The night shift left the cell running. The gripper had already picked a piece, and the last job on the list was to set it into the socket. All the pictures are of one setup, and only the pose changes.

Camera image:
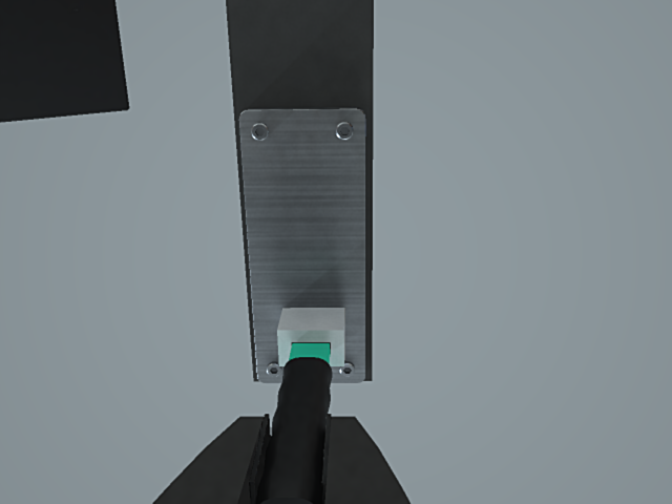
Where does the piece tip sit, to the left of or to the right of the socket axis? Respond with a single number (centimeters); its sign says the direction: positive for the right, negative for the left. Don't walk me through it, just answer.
0.0

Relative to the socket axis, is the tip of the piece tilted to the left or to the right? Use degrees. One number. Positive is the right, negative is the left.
0

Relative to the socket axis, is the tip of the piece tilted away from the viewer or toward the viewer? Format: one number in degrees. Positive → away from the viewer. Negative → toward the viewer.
0

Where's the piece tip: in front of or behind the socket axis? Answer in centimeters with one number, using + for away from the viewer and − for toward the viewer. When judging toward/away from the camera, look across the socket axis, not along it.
0.0
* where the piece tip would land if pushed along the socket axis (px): (311,348)

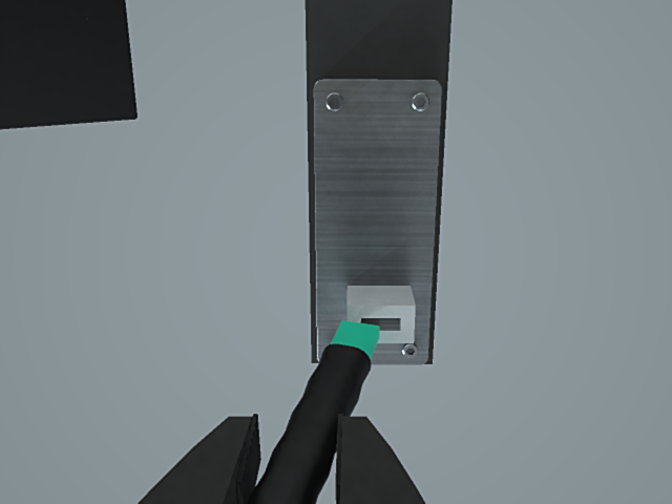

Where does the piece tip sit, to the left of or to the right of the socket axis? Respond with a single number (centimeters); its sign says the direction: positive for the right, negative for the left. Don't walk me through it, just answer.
-0.5

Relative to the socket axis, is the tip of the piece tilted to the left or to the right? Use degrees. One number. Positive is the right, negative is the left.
18

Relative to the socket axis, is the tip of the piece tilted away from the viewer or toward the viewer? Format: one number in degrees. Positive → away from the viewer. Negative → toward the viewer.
-13
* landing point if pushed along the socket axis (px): (361,324)

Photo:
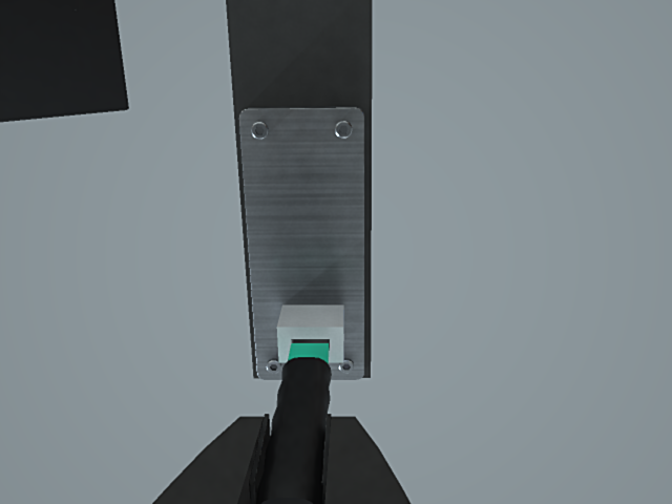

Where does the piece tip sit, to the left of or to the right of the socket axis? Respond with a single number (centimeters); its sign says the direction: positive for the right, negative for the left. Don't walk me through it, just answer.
0.0

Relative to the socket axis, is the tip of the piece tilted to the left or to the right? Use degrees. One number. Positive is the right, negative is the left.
0

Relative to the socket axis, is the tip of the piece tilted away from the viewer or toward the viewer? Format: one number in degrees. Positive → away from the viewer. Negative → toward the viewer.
0

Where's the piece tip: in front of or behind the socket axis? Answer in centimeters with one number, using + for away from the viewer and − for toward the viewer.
0.0
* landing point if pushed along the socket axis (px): (310,345)

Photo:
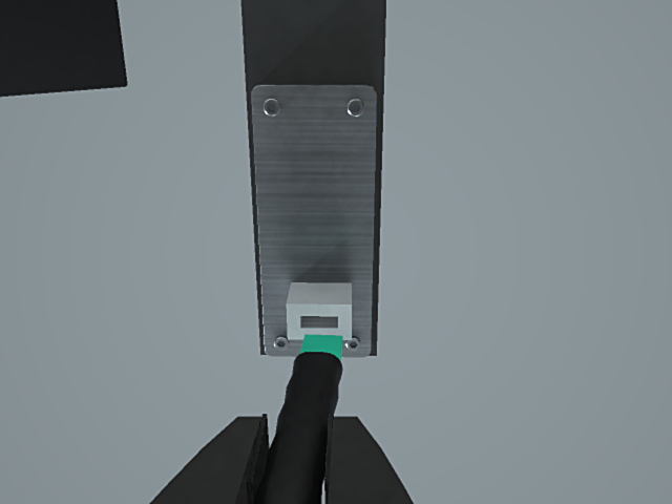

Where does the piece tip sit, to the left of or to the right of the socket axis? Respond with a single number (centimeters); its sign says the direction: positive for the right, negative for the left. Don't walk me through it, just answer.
0.2

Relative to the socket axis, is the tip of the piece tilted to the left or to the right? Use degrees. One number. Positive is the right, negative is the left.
4

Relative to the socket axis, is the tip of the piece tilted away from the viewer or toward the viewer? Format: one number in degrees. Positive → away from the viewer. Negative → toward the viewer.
-3

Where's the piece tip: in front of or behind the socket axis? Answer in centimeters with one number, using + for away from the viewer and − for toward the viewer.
0.2
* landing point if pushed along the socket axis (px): (325,329)

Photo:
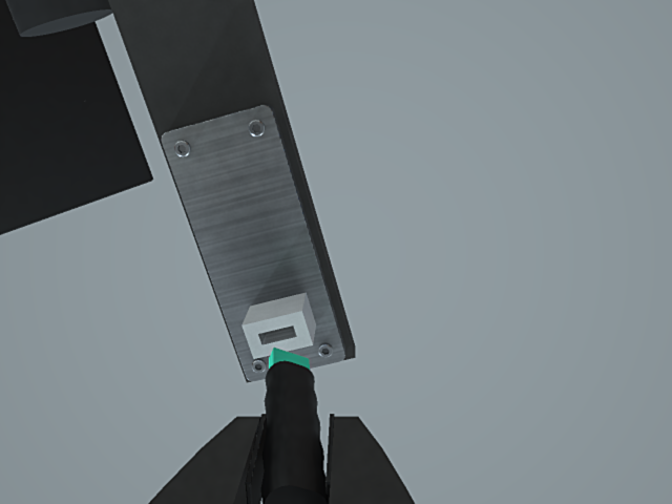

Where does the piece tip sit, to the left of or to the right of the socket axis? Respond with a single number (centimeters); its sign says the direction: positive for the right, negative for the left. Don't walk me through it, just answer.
0.5

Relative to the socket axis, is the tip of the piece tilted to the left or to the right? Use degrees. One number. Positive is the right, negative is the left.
-7

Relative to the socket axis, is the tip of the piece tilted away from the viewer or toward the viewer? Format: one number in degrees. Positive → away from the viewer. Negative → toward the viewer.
4

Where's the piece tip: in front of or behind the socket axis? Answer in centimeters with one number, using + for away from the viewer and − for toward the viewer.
0.1
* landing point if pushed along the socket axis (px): (292,341)

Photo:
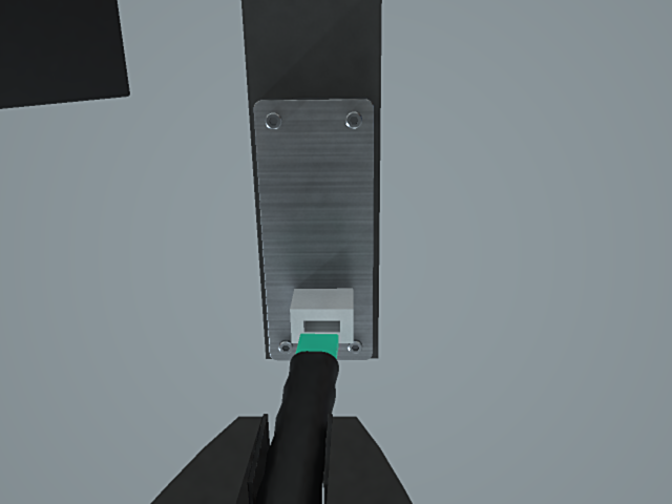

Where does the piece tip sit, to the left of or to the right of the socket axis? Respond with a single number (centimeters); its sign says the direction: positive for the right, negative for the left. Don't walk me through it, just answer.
0.0

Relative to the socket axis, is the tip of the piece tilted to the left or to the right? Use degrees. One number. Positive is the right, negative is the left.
3

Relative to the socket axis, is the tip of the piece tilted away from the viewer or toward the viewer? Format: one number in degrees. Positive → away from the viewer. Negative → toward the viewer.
-4

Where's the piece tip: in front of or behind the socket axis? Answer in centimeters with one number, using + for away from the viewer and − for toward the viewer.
-0.2
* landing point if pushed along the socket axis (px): (321,319)

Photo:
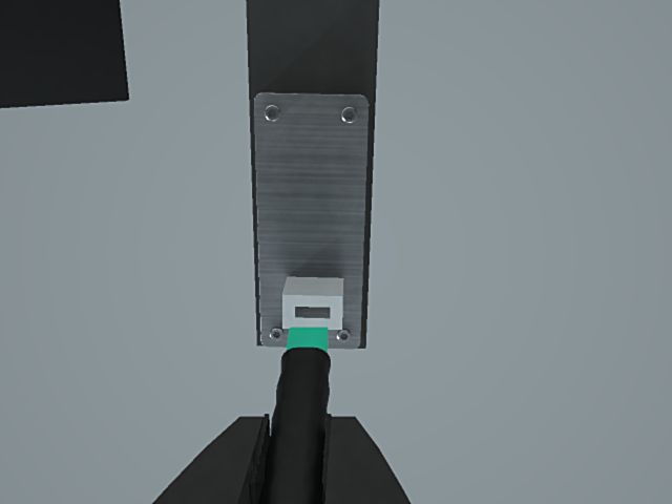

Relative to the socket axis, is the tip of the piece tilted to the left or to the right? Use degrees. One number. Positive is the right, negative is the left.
-1

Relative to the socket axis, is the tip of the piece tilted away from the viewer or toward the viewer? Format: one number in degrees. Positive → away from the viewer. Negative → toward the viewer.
-8

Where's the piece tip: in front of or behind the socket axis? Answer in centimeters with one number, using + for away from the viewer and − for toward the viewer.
-0.3
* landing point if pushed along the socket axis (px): (313,302)

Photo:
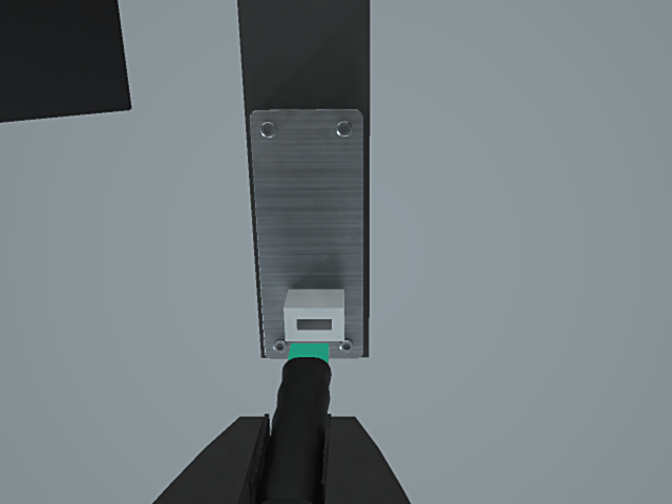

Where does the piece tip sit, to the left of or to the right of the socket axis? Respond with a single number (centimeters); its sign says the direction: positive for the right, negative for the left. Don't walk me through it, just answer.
0.0

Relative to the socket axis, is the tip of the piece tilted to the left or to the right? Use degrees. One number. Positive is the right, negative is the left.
0

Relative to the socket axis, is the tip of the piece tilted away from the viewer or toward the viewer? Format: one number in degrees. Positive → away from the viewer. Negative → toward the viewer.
0

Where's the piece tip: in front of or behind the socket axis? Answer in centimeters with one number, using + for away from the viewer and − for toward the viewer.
-0.2
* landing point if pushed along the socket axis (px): (314,317)
